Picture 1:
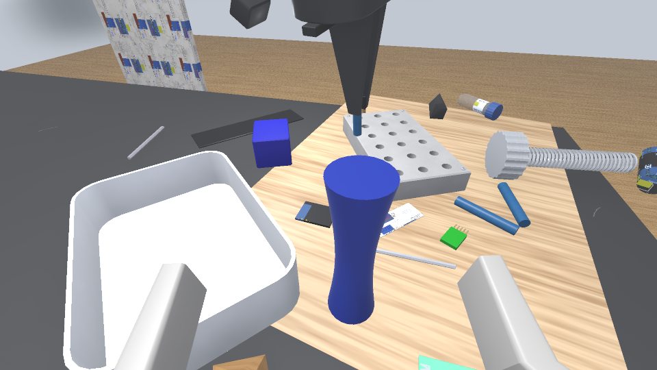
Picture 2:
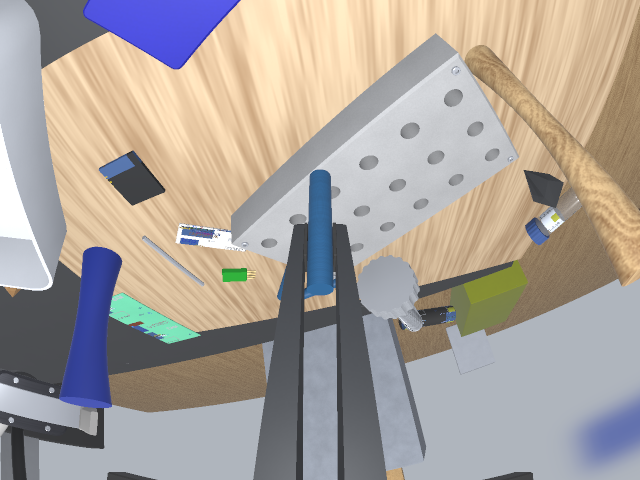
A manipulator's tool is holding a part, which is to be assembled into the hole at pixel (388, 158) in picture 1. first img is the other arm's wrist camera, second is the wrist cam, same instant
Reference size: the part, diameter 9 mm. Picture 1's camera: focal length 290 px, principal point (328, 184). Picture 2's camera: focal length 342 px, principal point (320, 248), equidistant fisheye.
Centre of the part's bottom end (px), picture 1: (357, 133)
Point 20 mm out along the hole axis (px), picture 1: (391, 141)
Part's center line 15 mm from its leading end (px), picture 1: (357, 121)
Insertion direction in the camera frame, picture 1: [0.00, 0.79, 0.61]
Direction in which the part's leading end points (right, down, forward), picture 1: [0.09, 0.69, 0.72]
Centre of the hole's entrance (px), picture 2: (297, 219)
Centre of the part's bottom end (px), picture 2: (320, 177)
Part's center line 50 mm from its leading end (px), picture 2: (320, 283)
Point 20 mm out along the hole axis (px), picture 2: (303, 250)
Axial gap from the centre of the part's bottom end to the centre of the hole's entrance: 12.1 mm
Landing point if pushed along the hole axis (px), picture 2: (315, 158)
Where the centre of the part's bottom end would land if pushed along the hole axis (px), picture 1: (356, 143)
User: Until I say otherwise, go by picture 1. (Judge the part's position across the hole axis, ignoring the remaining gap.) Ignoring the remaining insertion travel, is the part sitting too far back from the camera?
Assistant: Yes.
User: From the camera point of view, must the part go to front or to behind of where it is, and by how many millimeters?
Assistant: To front, 25.2 mm
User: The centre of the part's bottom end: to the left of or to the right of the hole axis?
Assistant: Left
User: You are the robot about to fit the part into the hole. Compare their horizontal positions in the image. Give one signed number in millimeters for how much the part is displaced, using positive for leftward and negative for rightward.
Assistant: +34.1 mm
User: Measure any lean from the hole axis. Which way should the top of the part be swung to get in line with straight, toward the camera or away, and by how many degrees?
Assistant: Away from the camera, 9°
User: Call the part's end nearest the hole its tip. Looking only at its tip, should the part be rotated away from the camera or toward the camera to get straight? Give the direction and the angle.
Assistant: Toward the camera, 9°
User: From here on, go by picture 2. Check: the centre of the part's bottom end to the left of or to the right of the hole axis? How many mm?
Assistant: Right, 14.2 mm
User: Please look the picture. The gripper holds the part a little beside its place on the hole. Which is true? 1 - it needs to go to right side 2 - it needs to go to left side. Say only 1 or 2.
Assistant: 2
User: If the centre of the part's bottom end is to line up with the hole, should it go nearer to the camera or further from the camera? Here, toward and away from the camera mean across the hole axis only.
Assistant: Further
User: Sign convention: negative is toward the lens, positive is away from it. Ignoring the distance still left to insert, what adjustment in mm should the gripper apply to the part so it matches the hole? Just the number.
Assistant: 39.9
